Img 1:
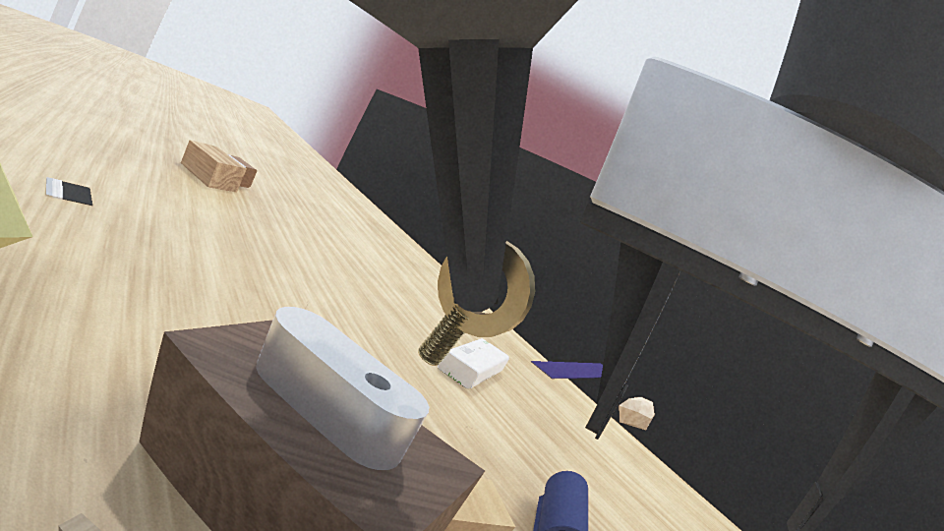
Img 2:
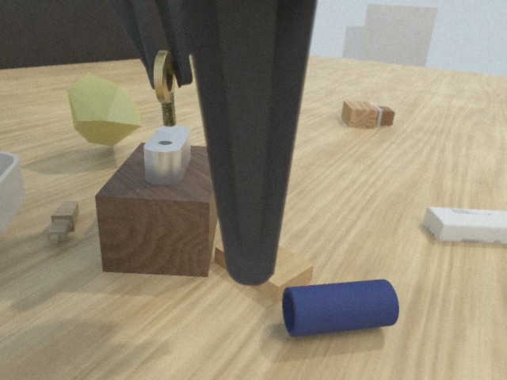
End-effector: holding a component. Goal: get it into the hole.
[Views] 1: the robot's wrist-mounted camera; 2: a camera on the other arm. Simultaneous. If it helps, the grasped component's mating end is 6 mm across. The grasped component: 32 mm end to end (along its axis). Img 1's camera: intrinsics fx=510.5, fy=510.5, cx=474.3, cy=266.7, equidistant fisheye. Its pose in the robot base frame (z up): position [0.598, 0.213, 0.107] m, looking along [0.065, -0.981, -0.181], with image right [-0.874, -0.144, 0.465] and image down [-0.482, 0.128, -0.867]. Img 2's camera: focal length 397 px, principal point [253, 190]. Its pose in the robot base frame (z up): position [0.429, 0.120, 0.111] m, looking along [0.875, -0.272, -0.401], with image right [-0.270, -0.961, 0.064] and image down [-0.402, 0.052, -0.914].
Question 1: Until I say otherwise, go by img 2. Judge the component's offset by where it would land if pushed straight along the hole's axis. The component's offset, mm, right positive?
2 mm
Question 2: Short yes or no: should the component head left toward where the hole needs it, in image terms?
Yes
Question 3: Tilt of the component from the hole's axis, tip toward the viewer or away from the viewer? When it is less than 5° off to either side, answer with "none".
away
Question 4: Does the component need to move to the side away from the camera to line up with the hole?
Yes
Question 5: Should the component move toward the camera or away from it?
away
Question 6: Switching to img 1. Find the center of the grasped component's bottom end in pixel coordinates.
[428, 357]
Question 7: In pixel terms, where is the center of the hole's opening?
[377, 381]
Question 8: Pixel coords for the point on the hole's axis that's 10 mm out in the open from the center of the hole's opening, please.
[396, 345]
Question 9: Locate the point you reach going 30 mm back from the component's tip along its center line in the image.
[511, 254]
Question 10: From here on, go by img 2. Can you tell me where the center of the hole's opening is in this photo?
[165, 142]
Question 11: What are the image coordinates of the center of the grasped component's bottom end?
[169, 124]
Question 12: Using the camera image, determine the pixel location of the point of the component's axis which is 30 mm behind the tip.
[163, 55]
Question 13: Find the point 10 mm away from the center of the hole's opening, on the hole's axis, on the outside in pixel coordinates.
[164, 121]
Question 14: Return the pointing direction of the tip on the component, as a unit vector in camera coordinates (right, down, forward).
[-0.03, 0.82, 0.57]
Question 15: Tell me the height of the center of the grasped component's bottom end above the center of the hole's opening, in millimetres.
11 mm
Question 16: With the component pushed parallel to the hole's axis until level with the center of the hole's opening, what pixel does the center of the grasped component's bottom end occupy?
[170, 147]
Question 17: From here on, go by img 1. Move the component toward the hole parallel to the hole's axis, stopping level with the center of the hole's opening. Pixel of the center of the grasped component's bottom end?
[407, 394]
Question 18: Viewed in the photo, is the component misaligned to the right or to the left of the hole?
Right
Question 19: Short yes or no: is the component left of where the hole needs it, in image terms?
No
